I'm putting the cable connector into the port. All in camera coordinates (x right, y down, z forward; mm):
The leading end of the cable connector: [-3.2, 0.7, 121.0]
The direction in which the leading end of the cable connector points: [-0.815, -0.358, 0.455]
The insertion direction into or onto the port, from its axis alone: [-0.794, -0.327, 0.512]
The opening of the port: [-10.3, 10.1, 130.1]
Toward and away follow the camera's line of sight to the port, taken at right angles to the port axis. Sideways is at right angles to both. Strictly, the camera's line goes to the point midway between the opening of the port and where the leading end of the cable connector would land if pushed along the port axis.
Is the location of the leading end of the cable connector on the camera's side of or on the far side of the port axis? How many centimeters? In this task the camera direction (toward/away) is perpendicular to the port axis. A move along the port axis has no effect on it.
camera's side, 0.71 cm
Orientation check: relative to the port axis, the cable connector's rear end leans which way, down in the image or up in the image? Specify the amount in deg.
down, 1°
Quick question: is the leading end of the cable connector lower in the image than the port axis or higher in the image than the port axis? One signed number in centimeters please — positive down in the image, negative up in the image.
-1.09
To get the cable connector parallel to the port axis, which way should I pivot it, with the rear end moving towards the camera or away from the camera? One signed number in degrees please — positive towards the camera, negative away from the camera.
4
